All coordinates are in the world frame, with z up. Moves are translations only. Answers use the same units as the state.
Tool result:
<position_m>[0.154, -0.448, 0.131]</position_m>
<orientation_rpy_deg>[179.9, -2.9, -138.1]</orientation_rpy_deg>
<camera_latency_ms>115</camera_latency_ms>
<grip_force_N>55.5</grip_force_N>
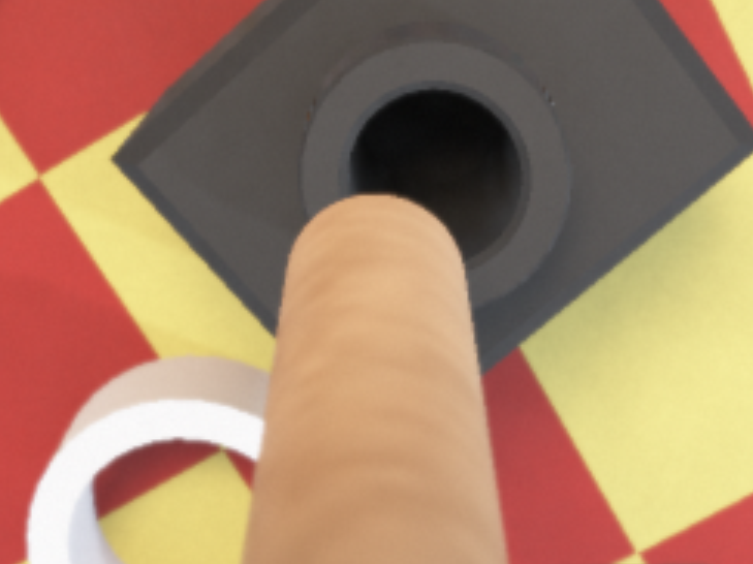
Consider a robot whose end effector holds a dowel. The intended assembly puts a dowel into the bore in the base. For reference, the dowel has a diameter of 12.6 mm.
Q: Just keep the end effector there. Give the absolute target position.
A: [0.154, -0.448, 0.131]
